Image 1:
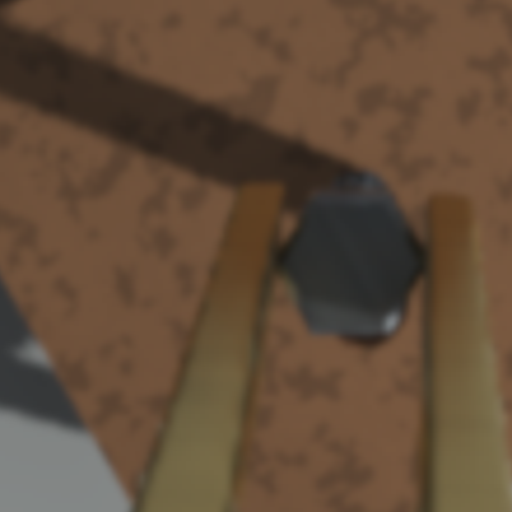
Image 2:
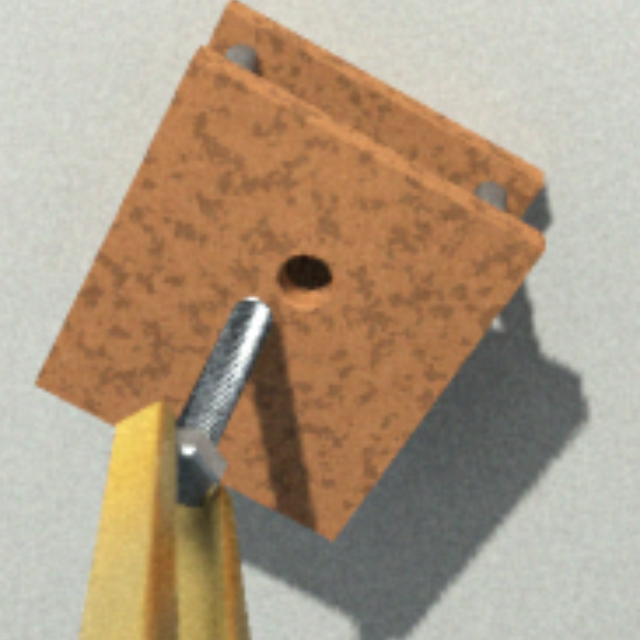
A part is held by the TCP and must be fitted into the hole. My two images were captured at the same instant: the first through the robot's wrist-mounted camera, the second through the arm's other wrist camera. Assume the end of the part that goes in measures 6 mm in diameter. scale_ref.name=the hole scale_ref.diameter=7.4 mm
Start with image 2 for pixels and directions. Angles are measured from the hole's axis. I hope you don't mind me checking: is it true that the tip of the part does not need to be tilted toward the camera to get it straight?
Yes
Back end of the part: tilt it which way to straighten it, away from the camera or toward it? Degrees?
Toward the camera, 8°
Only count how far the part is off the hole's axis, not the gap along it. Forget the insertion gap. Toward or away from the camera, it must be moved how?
Toward the camera
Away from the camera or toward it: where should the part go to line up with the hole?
Toward it
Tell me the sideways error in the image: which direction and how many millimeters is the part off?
Left, 5.3 mm
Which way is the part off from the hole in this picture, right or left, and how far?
Left, 5.3 mm
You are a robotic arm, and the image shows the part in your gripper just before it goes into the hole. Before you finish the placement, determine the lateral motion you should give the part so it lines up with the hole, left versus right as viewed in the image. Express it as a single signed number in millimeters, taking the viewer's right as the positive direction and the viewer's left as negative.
+5.3 mm
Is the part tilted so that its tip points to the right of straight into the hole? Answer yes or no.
yes
